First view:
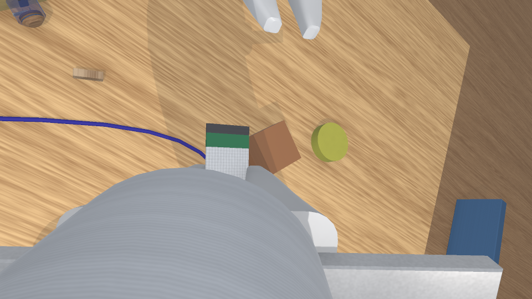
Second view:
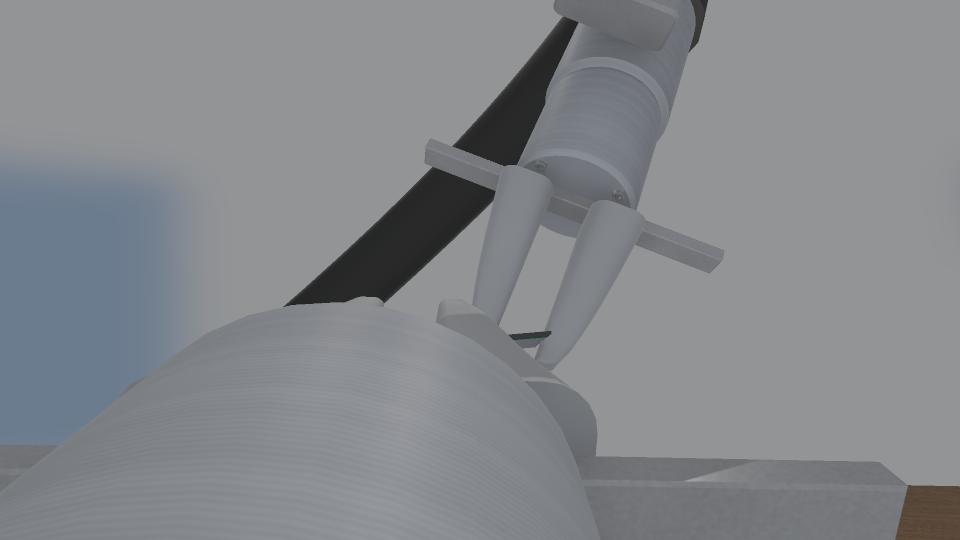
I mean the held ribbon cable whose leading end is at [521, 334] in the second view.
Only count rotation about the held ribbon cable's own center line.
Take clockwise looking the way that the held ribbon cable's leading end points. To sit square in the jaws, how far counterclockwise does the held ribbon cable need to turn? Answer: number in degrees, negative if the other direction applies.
27
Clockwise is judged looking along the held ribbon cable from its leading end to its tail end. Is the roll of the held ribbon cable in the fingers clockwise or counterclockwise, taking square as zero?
Counterclockwise
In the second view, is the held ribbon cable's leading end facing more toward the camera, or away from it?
Toward
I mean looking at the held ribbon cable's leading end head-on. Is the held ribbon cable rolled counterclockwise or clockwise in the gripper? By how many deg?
Counterclockwise, 27 deg
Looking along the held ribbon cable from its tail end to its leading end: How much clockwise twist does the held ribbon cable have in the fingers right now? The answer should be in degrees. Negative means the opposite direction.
27
